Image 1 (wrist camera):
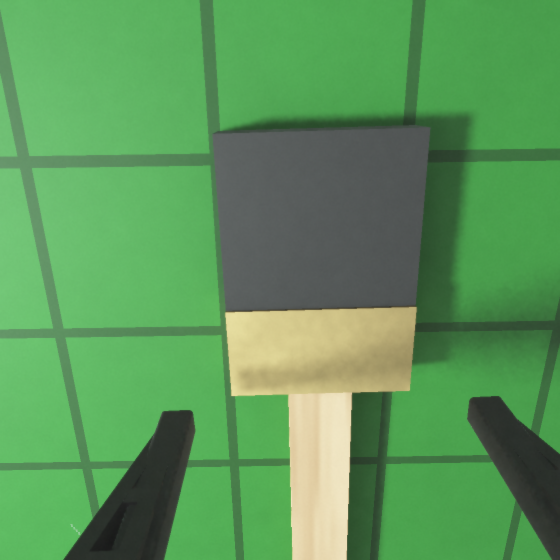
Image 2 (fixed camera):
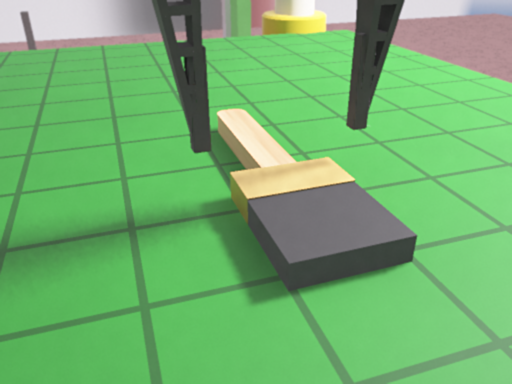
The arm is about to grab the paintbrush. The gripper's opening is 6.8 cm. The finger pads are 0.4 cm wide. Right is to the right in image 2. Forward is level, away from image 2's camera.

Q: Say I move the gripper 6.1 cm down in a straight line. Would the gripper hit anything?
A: Yes
